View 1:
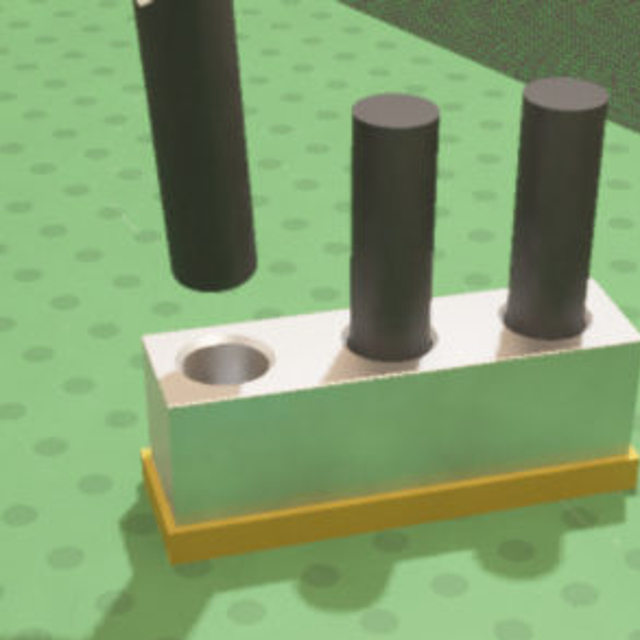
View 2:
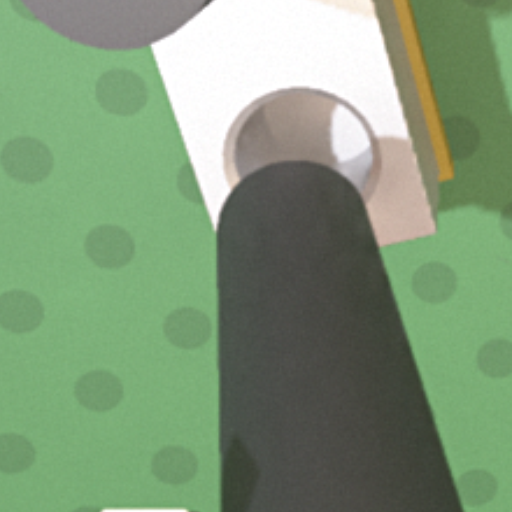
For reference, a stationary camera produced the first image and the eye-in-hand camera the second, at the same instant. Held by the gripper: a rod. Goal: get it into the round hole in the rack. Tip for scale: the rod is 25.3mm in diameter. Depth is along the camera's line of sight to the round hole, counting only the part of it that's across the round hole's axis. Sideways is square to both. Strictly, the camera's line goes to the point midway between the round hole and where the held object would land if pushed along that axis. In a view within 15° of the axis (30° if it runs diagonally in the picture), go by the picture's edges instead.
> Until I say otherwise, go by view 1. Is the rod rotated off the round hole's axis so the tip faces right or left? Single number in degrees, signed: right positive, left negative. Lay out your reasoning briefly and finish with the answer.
Tip at (214, 265)
50 mm back along its center line: (196, 116)
If it were straight, that would be at (206, 99)
The difference has a component of 10.8 px left
At about 3.74 px/mm, that's 10.8 / 3.74 = 2.9 mm
Its rear end leans asin(2.9 / 50) = 3° that way, so its tip points right
So: 3
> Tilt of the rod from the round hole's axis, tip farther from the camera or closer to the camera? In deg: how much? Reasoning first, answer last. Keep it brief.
If it were straight, the rod would be seen about 63° from end-on
It's seen about 52° from end-on
Its rear end leans 63 - 52 = 11° closer to the camera, so its tip points farther from the camera
So: Farther, 11°
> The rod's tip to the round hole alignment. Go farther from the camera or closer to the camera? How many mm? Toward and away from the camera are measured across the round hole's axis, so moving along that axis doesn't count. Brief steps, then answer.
View 1: tip at (214, 265), round hole at (225, 359)
View 2: tip at (294, 228), round hole at (302, 160)
Let g be the gap along the axis, d the offset away from view 1's camera, and s the offset to the right in view 1
s ≈ -2.1 mm
In view 1 it looks 27.2 mm out along the axis: 0.86 g + 0.51 d = 27.2
In view 2 it looks 3.1 mm across the axis (right is positive): -0.9 d - 0.43 s = 3.1
Solving: g = 33.1 mm, d = -2.4 mm
So: Farther, 2.4 mm
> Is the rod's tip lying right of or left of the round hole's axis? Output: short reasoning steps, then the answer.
Tip at (214, 265), round hole at (225, 359)
Gap along the axis ≈ 33.1 mm
Pushed straight in, it lands at (218, 363)
Its miss has a component of 7.0 px left
Scale that way ≈ 3.33 px/mm
Offset = 7.0 / 3.33 = 2.1 mm
So: Left
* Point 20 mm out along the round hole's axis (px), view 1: (223, 300)
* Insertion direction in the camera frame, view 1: [-0.03, 0.80, 0.59]
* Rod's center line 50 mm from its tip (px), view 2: (318, 372)
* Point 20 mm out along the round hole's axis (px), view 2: (288, 193)
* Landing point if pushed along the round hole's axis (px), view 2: (315, 170)
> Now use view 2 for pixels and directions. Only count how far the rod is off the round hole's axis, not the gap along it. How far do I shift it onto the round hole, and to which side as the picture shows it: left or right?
3.0 mm to the left
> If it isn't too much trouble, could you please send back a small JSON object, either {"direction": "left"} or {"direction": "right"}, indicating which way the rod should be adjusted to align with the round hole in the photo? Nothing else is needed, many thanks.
{"direction": "left"}
